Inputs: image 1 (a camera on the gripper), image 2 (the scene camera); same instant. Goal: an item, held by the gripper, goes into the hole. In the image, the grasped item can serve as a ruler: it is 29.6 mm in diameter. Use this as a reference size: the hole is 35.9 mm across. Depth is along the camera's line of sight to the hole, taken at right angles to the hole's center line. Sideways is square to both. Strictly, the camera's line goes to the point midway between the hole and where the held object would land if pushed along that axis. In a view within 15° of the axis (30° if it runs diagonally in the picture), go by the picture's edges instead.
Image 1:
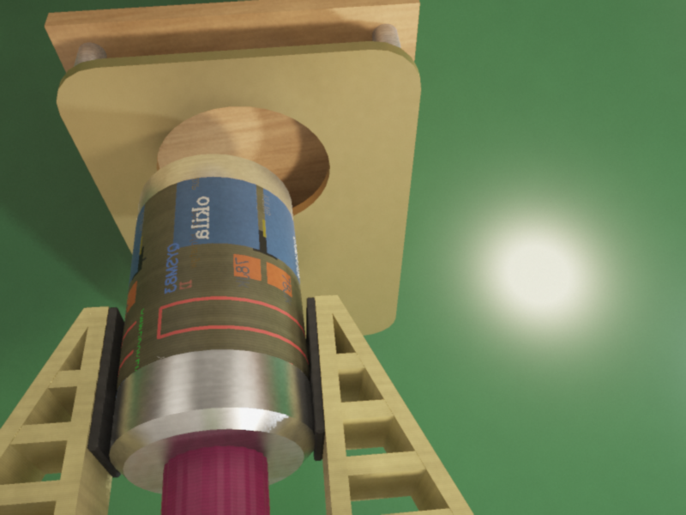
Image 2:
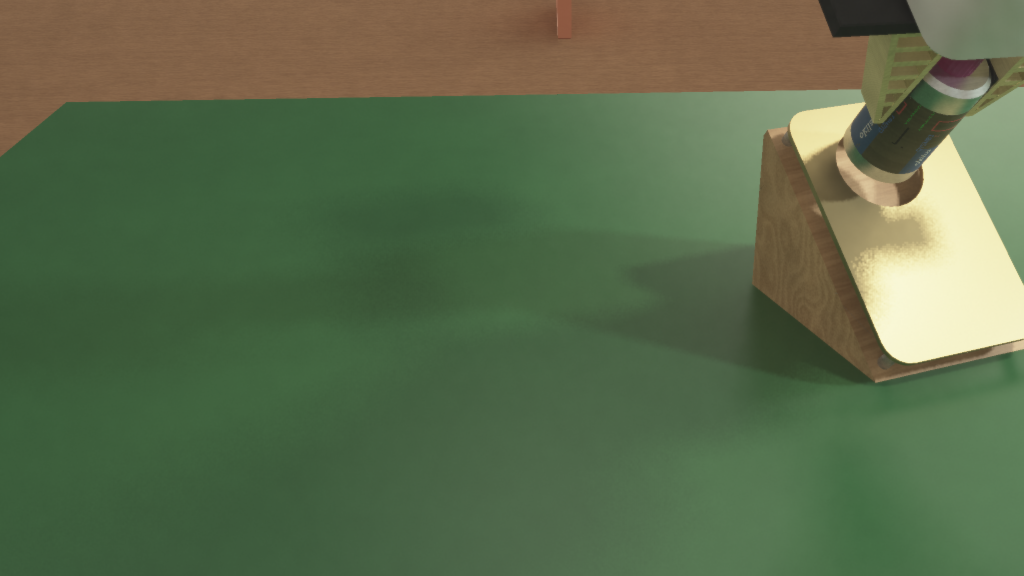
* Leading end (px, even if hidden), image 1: (217, 203)
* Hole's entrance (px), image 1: (245, 172)
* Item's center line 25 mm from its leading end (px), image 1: (217, 306)
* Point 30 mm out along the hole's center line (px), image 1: (245, 293)
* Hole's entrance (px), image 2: (880, 165)
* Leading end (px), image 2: (877, 153)
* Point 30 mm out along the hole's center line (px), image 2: (919, 122)
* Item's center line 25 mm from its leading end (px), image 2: (911, 112)
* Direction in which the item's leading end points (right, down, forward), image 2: [-0.21, 0.49, 0.85]
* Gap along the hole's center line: 8.7 mm
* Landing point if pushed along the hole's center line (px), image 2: (867, 165)
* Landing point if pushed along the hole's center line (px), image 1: (218, 171)
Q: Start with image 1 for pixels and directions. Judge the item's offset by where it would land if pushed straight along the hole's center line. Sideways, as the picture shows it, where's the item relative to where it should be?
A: Too far left
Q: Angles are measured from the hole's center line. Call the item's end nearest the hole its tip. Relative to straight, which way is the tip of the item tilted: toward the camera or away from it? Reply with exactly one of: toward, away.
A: away
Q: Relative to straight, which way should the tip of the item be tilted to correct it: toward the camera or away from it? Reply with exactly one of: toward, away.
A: toward
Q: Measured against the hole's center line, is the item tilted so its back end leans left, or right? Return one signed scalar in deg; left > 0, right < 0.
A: -1.5
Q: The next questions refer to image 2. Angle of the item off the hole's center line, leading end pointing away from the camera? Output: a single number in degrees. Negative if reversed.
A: -3.7
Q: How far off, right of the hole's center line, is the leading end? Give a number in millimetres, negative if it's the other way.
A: -3.7
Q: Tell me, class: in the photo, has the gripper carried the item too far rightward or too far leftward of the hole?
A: It has carried it too far leftward.
